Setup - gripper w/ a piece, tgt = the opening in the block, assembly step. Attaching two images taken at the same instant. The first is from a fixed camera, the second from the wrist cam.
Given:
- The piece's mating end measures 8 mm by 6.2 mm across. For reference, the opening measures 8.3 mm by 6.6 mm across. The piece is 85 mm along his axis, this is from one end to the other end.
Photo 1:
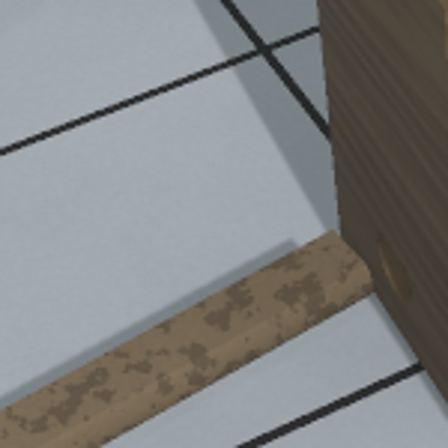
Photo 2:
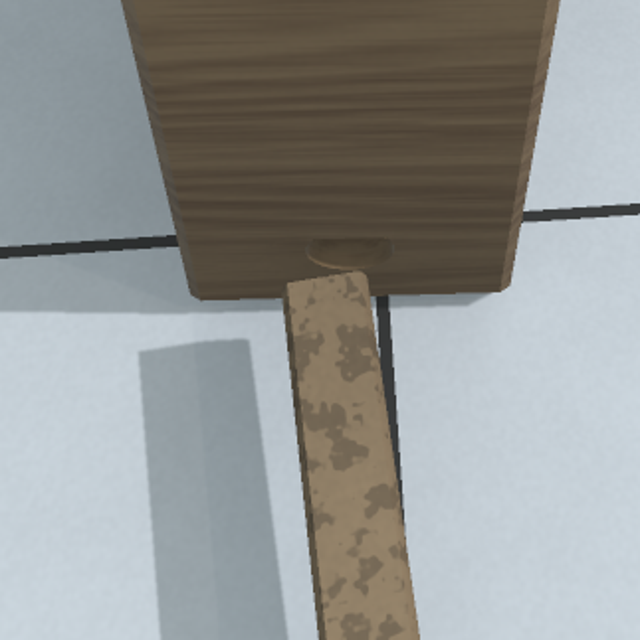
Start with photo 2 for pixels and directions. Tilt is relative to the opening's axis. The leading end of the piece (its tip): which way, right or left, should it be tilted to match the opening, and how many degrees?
Right, 8°
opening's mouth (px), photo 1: (394, 266)
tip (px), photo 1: (352, 261)
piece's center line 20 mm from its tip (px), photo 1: (185, 354)
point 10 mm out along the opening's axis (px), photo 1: (306, 300)
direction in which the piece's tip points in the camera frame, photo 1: [0.82, -0.45, 0.36]
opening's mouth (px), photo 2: (350, 250)
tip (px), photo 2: (324, 286)
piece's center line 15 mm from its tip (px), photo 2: (345, 453)
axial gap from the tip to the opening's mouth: 0.4 cm
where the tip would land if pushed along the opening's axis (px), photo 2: (325, 248)
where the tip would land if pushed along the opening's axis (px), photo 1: (384, 248)
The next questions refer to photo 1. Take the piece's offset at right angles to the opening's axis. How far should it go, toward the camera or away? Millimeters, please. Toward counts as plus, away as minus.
+1 mm
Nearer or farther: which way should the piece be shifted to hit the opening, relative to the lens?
Nearer
